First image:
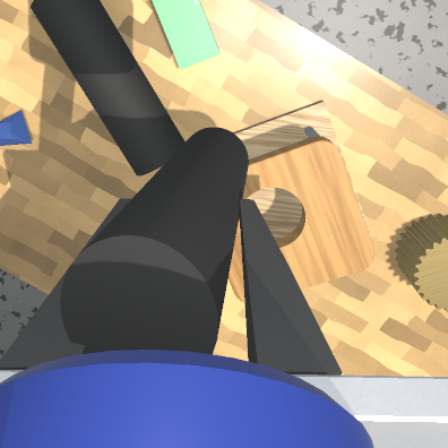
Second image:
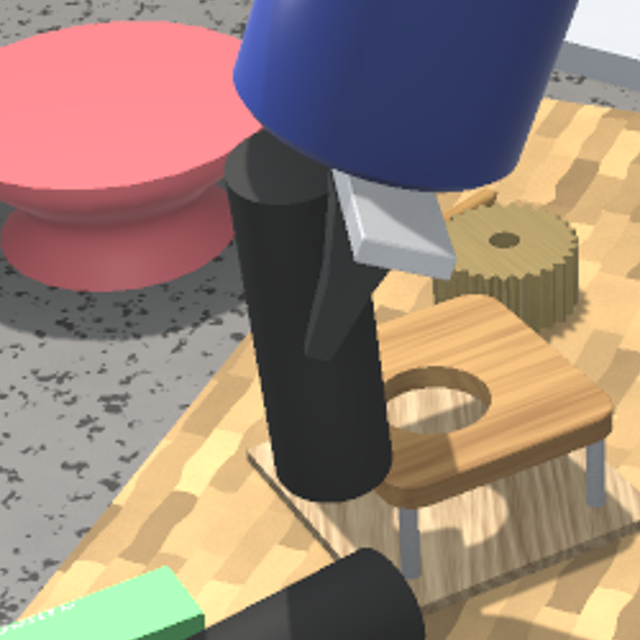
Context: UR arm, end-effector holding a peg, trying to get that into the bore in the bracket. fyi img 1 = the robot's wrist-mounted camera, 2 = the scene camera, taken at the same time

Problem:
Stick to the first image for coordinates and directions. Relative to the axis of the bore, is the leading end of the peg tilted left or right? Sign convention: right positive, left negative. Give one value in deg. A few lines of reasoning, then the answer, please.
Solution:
Leading end at (214, 160)
50 mm back along its center line: (189, 209)
If it were straight, that would be at (211, 221)
The difference has a component of 19.5 px left
At about 3.35 px/mm, that's 19.5 / 3.35 = 5.8 mm
Its back end leans asin(5.8 / 50) = 7° that way, so its leading end points right
So: 7
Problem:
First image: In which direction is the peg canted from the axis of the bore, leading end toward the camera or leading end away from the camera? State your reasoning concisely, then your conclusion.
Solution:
Leading end at (214, 160)
50 mm back along its center line: (189, 209)
If it were straight, that would be at (211, 221)
The difference has a component of 13.4 px toward the camera
At about 3.15 px/mm, that's 13.4 / 3.15 = 4.3 mm
Its back end leans asin(4.3 / 50) = 5° that way, so its leading end points away from the camera
So: away
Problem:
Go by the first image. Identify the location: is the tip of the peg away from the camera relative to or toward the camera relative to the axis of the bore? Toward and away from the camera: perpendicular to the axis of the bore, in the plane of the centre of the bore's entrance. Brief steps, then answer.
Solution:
The first image: leading end at (214, 160), bore at (272, 218)
The second image: leading end at (333, 460), bore at (433, 399)
Let g be the gap along the axis, d the offset away from the first image's camera, and s the offset to the right in the first image
s ≈ -21.9 mm
In the first image it looks -28.1 mm out along the axis: 0.5 g + 0.86 d + 0.11 s = -28.1
In the second image it looks -14.3 mm out along the axis: 0.81 g + 0.16 d + 0.56 s = -14.3
Solving: g = 3.8 mm, d = -32.1 mm
So: toward
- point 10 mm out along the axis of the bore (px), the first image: (275, 230)
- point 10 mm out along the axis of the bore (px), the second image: (431, 367)
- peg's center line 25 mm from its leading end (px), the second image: (322, 387)
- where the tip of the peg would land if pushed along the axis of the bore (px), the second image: (334, 472)
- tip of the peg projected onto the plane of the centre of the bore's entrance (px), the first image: (215, 157)
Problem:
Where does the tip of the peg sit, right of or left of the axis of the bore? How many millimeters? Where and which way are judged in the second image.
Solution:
25.9 mm left
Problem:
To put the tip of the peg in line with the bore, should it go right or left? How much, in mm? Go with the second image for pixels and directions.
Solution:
25.9 mm right
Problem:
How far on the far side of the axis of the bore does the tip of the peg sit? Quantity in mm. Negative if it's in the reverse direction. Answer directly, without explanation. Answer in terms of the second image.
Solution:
-29.2
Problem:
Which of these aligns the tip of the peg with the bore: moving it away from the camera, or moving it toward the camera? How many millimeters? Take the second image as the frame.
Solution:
29.2 mm away
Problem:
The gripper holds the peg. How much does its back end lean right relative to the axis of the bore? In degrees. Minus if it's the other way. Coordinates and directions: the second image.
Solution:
-3
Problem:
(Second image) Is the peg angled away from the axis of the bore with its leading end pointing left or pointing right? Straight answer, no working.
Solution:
right
